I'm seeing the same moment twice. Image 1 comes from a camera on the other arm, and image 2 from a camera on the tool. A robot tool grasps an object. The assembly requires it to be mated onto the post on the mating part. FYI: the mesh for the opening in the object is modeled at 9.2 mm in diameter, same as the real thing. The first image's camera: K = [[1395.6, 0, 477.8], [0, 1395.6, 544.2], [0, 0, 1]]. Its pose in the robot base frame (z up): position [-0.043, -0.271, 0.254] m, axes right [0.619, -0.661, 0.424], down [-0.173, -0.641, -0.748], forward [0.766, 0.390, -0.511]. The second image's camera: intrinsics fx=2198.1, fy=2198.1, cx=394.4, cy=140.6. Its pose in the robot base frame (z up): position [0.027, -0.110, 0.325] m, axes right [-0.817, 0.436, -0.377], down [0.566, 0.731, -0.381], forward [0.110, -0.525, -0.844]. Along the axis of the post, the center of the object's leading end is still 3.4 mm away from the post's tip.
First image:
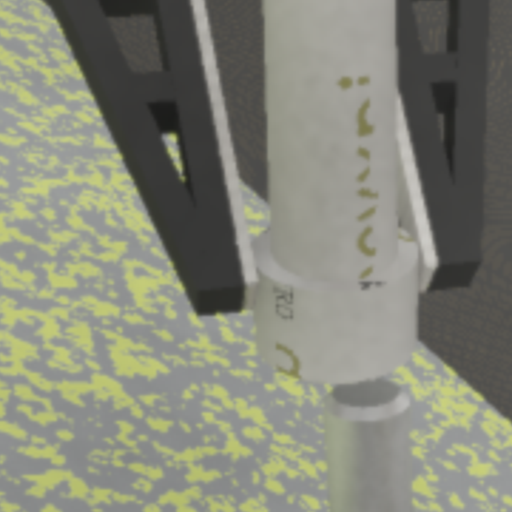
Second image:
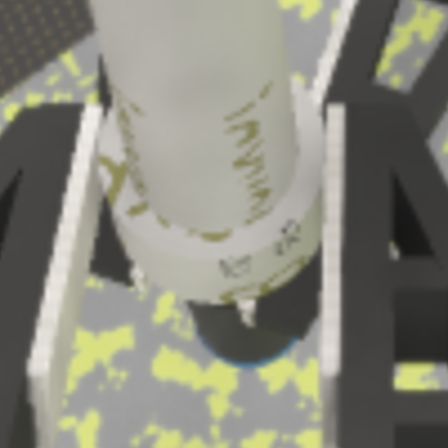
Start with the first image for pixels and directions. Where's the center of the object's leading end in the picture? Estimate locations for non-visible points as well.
x=336, y=342
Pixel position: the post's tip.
x=365, y=392
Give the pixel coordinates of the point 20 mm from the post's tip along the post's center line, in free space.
x=356, y=189
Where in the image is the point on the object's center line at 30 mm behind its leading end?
x=330, y=34
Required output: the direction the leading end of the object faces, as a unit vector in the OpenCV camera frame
[-0.05, 0.77, 0.63]
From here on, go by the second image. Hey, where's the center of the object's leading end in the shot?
x=222, y=202
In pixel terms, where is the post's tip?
x=203, y=148
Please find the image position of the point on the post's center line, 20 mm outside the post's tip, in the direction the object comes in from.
x=183, y=75
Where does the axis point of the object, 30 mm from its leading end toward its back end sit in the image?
x=190, y=27
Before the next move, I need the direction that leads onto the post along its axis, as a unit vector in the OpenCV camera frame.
[-0.02, 0.25, 0.97]
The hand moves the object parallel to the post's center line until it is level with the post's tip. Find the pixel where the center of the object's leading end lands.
x=224, y=212
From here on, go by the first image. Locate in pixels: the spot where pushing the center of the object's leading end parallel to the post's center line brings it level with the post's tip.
x=338, y=374
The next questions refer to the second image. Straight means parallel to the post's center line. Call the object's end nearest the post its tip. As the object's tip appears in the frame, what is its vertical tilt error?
Tip tilted down
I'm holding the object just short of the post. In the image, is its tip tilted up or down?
Down
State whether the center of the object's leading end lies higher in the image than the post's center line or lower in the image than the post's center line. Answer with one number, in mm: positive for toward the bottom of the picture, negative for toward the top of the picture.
5
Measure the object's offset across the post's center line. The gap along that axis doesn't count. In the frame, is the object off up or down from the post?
down
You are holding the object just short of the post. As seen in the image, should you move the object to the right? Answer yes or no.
No
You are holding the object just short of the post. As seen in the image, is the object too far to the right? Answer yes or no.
Yes
